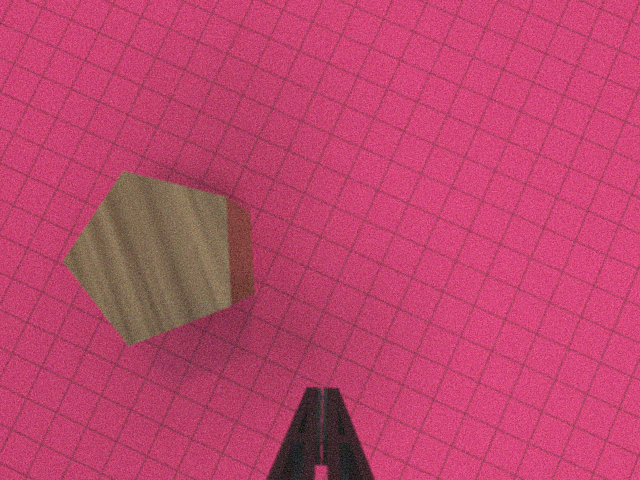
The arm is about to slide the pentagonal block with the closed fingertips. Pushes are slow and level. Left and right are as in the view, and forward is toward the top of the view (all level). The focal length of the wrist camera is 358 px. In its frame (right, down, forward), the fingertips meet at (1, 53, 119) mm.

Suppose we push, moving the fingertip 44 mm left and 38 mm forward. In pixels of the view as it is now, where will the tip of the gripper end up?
(193, 283)

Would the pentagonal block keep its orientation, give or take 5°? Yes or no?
Yes

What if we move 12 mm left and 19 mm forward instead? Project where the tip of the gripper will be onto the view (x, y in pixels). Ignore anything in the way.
(286, 341)

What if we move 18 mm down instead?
(321, 381)

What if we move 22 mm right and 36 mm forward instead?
(388, 290)
